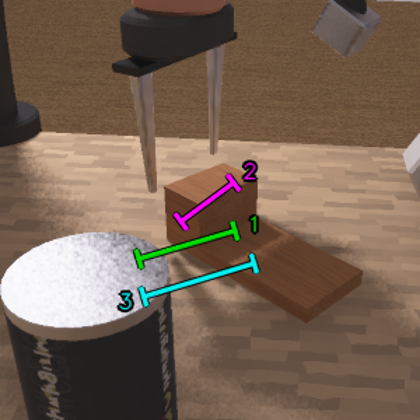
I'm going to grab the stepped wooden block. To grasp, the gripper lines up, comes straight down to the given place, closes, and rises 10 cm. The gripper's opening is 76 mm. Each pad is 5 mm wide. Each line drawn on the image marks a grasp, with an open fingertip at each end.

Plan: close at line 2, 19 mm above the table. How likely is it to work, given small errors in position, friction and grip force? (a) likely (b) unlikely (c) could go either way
b
